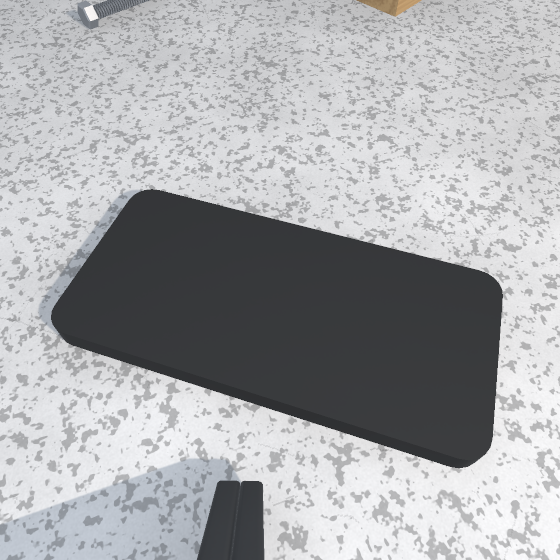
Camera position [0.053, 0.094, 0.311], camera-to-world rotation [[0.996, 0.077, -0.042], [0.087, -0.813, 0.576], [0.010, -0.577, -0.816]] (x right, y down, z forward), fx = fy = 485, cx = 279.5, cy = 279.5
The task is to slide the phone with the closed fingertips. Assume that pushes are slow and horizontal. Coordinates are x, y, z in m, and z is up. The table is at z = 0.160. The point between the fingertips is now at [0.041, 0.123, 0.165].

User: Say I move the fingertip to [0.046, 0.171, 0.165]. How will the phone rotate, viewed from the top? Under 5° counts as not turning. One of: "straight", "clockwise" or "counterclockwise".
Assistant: straight

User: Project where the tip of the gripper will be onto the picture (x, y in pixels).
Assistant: [273, 343]

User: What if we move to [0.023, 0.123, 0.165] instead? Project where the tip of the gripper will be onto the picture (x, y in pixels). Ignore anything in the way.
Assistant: [177, 489]
